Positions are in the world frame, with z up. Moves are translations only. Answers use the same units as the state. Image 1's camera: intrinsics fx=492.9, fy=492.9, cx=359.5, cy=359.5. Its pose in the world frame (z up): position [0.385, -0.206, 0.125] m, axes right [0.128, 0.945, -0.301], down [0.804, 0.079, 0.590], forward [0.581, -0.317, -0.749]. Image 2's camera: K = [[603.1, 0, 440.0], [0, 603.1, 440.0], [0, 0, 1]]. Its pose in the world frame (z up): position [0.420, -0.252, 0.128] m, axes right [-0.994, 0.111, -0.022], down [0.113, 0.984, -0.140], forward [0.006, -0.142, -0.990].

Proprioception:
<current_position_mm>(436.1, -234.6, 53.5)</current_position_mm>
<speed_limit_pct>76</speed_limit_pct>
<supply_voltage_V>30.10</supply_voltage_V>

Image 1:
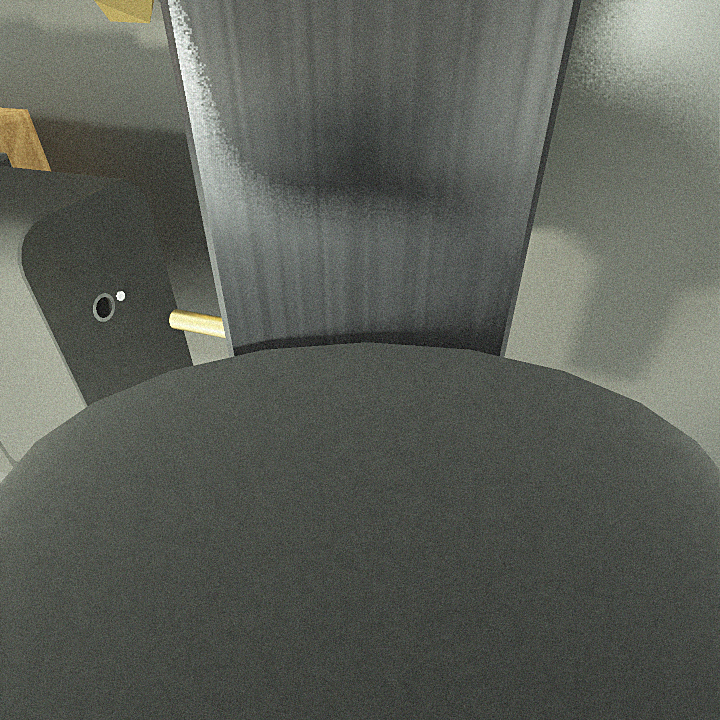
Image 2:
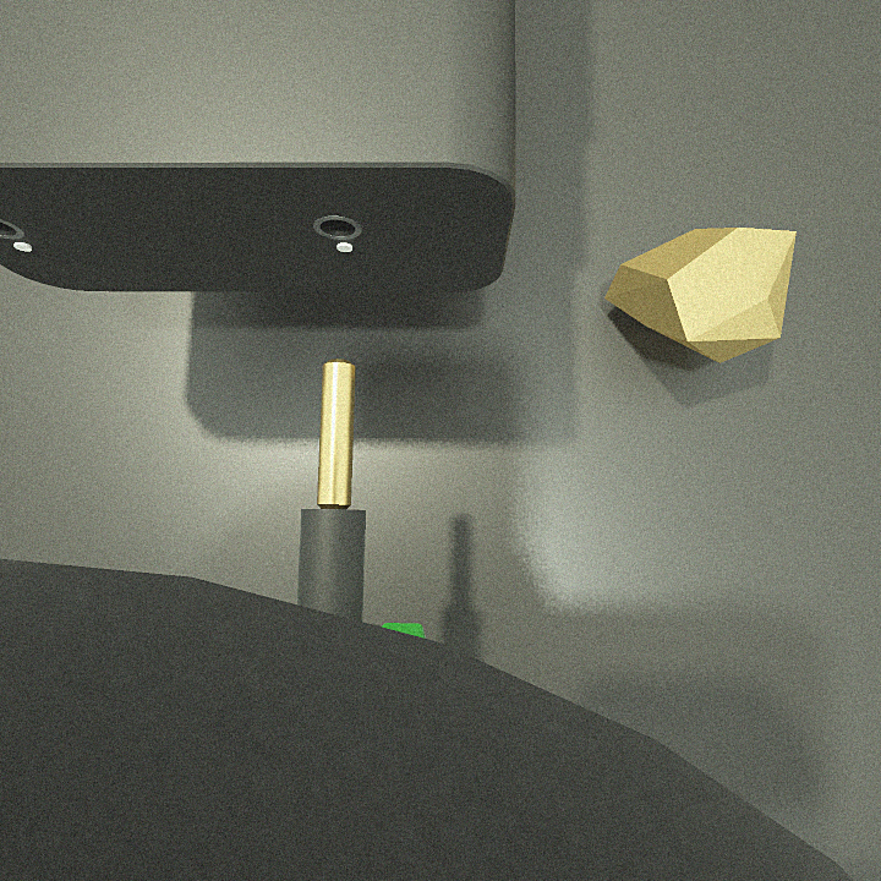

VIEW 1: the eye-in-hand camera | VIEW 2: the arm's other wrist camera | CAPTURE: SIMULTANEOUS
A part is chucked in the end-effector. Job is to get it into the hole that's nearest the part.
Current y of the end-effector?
-234.6
